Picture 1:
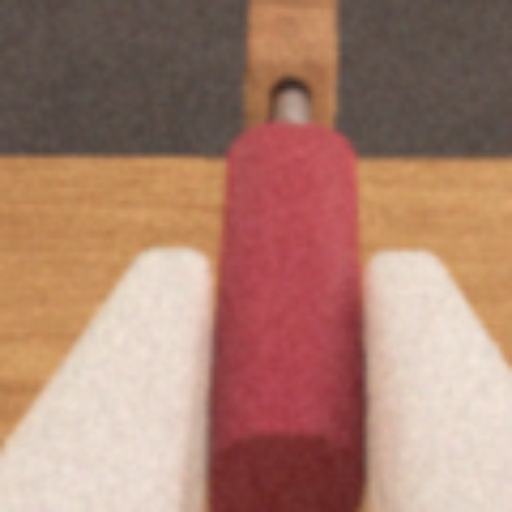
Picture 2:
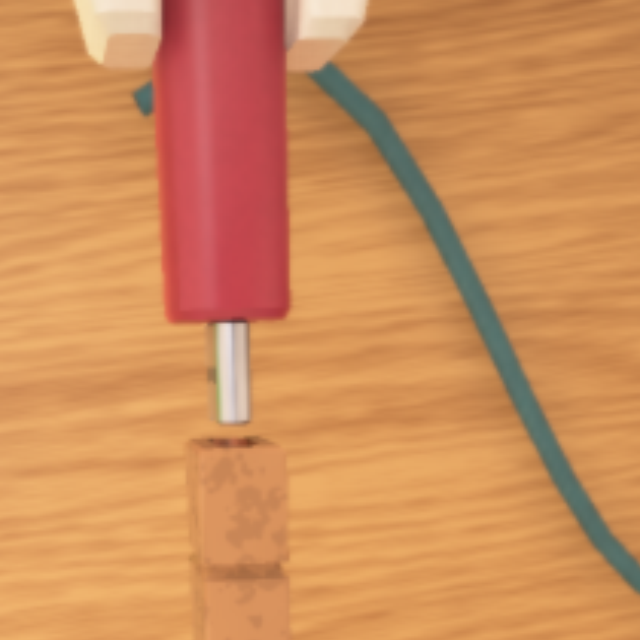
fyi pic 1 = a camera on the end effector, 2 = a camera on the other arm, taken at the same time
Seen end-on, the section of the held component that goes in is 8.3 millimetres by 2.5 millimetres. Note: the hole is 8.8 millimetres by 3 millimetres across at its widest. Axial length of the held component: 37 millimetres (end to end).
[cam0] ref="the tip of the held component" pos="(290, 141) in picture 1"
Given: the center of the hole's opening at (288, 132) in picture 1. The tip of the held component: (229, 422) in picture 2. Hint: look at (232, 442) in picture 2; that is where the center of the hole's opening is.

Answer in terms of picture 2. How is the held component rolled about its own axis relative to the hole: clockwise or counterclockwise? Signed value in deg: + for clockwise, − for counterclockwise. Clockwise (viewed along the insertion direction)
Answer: 0.0

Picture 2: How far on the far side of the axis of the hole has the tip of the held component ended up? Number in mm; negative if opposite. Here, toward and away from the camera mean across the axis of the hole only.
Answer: -0.1
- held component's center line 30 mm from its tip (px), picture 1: (286, 422)
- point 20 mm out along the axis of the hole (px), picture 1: (285, 299)
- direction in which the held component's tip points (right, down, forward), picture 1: [-0.01, -0.52, 0.85]
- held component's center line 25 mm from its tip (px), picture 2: (216, 36)
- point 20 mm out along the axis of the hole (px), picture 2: (222, 142)
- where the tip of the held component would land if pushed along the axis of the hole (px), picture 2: (230, 442)
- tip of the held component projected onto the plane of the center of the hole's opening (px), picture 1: (291, 131)
